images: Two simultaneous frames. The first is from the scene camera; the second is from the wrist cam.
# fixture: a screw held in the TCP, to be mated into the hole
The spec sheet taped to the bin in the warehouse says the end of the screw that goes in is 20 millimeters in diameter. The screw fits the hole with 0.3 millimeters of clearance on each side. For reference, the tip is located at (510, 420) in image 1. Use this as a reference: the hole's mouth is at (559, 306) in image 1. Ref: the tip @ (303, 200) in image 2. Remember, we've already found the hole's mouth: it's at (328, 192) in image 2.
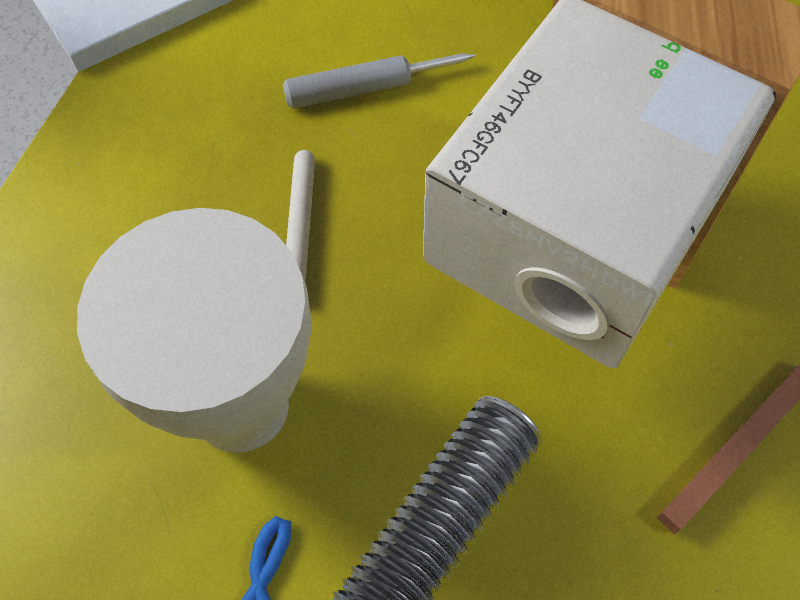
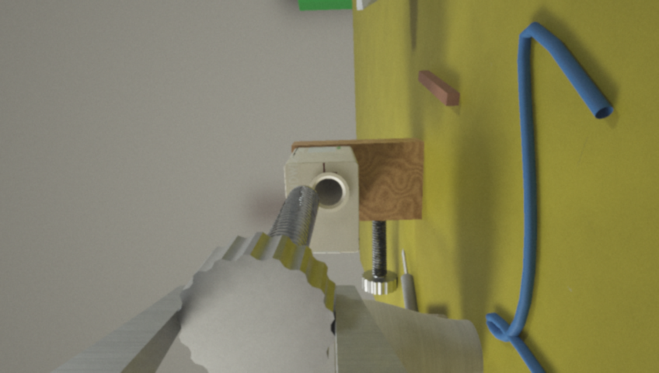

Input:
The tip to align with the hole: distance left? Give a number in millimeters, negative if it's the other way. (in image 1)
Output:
5.6
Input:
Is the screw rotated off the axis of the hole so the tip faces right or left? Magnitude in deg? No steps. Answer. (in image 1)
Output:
right, 3 deg
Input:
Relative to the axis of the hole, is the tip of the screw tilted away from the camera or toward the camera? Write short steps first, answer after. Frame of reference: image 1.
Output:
Tip at (510, 420)
50 mm back along its center line: (392, 584)
If it were straight, that would be at (400, 592)
The difference has a component of 1.5 px toward the camera
At about 0.55 px/mm, that's 1.5 / 0.55 = 2.7 mm
Its rear end leans asin(2.7 / 50) = 3° that way, so its tip points away from the camera
Final answer: away
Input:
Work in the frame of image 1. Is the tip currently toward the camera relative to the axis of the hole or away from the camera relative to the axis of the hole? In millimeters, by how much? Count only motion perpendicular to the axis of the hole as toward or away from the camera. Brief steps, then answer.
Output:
Image 1: tip at (510, 420), hole at (559, 306)
Image 2: tip at (303, 200), hole at (328, 192)
Let g be the gap along the axis, d the offset away from image 1's camera, and s the offset to the right in image 1
s ≈ 5.6 mm
In image 1 it looks 30.7 mm out along the axis: 0.89 g + 0.46 d - 0.01 s = 30.7
In image 2 it looks -14.8 mm across the axis (right is positive): 1.0 d + 0.06 s = -14.8
Solving: g = 42.4 mm, d = -15.1 mm
Final answer: toward, 15.1 mm
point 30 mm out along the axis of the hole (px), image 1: (505, 388)
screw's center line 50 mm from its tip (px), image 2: (290, 234)
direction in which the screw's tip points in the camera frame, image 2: [0.06, -0.29, 0.96]
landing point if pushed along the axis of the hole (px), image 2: (307, 183)
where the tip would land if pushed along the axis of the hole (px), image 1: (591, 295)
